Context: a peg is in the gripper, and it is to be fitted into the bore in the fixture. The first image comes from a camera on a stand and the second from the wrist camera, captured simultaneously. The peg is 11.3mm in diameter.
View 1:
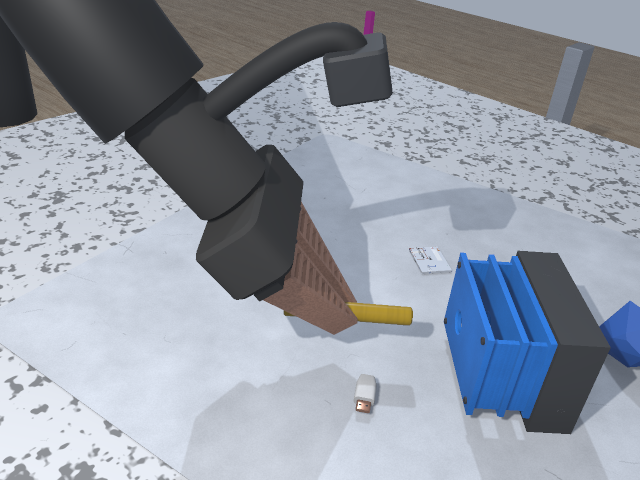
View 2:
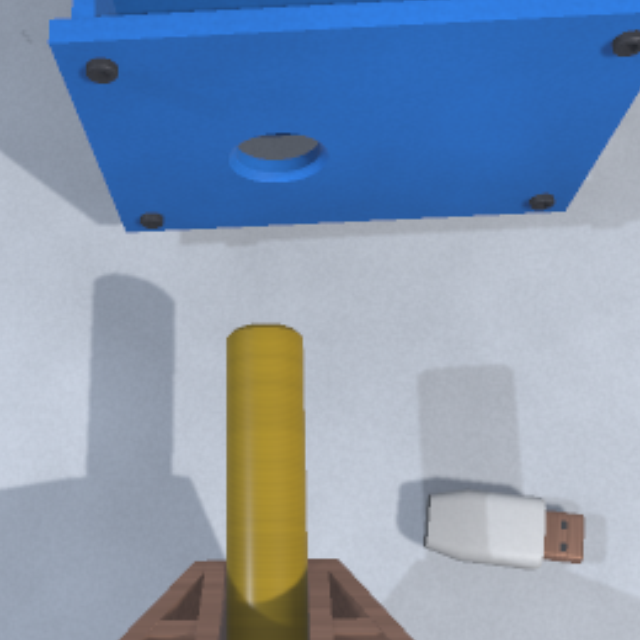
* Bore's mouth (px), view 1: (458, 321)
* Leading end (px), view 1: (411, 316)
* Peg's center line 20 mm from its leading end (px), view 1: (378, 313)
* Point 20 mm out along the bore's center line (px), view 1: (425, 319)
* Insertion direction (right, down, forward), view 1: [1.00, 0.06, 0.03]
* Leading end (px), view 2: (264, 333)
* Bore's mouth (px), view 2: (278, 159)
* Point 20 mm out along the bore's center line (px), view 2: (284, 280)
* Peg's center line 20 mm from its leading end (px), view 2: (265, 467)
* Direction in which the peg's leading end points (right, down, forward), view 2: [-0.01, -0.97, 0.25]
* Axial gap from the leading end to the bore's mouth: 27.9 mm
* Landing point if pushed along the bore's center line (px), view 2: (257, 162)
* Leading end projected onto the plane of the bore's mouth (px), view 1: (457, 319)
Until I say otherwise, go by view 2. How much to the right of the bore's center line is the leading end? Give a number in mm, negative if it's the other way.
-3.2
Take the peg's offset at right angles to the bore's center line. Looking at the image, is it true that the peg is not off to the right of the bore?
Yes
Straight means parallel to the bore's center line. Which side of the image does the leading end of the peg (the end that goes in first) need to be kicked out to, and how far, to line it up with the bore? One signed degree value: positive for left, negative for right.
2°
